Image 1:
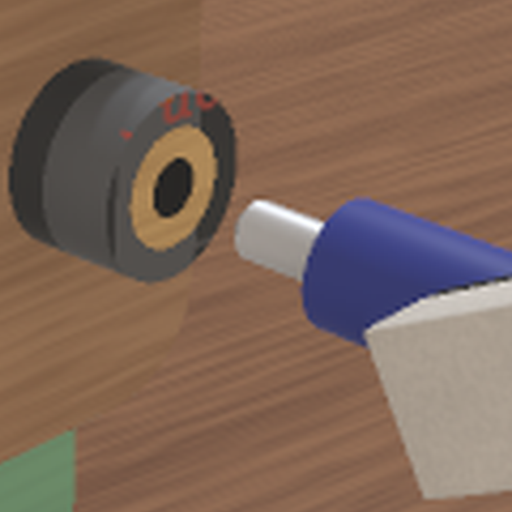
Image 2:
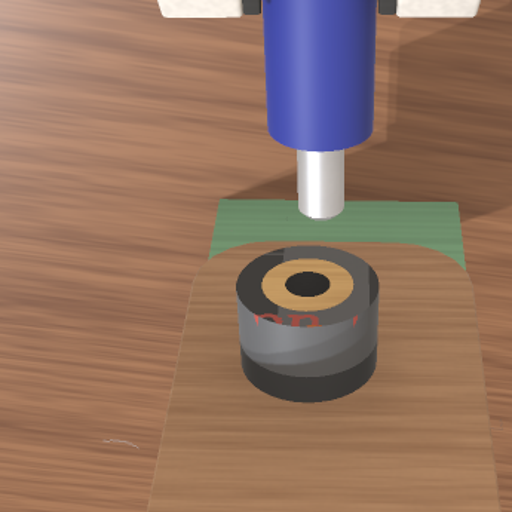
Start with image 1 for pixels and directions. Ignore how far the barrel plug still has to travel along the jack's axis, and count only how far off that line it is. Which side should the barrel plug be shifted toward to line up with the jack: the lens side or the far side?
the far side
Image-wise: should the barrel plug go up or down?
Up
